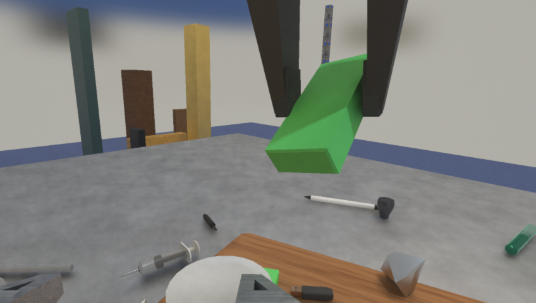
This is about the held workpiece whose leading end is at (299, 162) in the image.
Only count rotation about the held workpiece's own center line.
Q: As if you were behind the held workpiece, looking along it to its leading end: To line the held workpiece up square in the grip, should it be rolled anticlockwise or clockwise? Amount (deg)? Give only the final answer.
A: anticlockwise, 13°
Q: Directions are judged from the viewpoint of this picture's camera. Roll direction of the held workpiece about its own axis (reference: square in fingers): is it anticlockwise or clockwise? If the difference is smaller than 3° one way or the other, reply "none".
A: anticlockwise
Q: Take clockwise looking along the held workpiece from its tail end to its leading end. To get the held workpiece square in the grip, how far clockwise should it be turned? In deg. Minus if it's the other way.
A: -13
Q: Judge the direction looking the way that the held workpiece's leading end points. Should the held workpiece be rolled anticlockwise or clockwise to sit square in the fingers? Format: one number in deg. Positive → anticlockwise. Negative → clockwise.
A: 13
